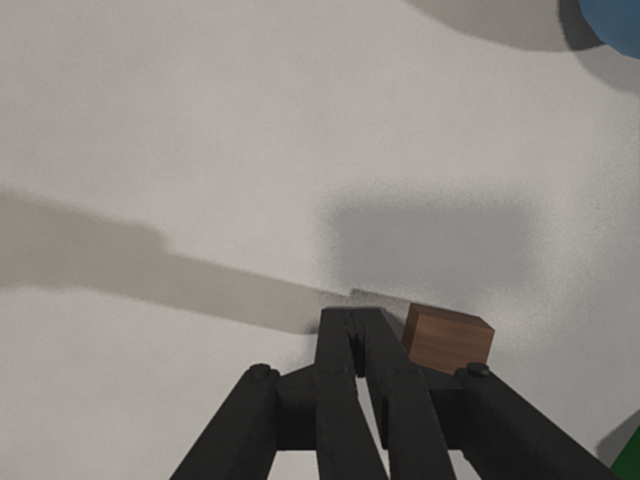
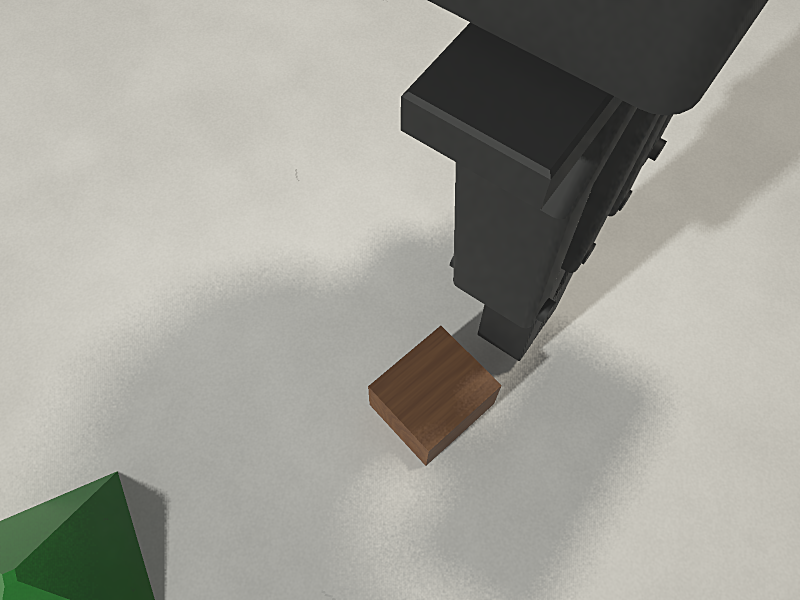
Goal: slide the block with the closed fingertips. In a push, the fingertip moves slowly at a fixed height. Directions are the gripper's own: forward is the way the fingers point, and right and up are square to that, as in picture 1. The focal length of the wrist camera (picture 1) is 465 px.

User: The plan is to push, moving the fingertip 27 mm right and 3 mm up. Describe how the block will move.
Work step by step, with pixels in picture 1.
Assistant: The push goes from (350, 327) to (433, 319).
In picture 1, it goes mostly right.
The center of mass is at (443, 346).
The push's line passes above the center of mass.
Pushing right, above the center of mass, turns it clockwise.
Answer: It slides, and turns clockwise by about 20° (seen from above).
